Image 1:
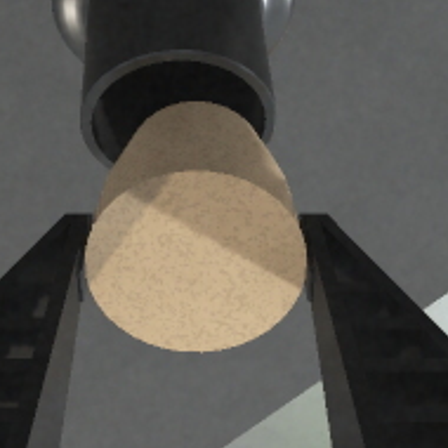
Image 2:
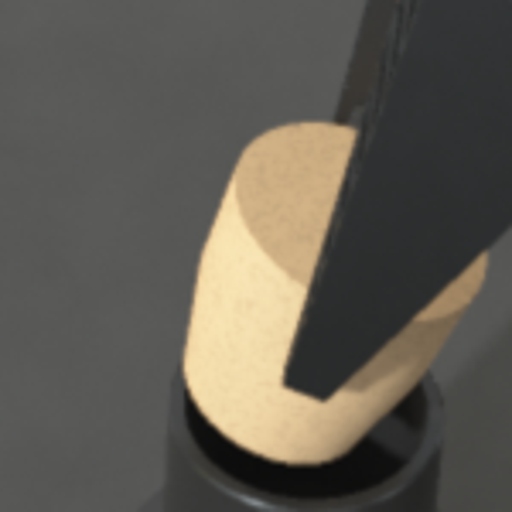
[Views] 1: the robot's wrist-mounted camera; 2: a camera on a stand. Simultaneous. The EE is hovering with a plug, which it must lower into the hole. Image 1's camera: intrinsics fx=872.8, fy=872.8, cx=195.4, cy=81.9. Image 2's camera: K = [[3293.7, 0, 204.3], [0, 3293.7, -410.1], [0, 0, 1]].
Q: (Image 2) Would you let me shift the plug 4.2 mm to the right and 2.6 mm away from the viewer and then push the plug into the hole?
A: No. Tilt the plug's rear end 18 deg to the left, pivoting on its leading end. Then make that move, and slide it straight in.

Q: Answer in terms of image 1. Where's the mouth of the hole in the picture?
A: x=178, y=125

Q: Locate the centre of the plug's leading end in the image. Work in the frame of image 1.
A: x=195, y=162

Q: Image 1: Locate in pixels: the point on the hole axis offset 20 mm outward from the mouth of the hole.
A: x=182, y=209

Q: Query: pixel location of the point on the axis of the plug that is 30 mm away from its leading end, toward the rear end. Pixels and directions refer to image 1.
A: x=195, y=260

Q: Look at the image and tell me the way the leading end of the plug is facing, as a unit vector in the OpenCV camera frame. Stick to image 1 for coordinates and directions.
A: [0.00, -0.43, 0.90]

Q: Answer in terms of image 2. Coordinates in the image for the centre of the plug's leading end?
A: x=275, y=387

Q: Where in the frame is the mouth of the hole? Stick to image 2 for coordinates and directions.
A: x=306, y=406

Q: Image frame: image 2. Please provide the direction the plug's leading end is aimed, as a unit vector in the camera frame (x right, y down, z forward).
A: [-0.34, 0.80, 0.50]

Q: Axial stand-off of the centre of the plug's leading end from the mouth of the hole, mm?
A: 5.7 mm

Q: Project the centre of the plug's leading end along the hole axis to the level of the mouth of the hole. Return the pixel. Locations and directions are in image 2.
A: x=273, y=418

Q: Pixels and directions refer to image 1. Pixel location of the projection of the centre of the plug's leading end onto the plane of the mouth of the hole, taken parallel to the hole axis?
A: x=194, y=139

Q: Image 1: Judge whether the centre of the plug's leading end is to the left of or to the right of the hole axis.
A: right
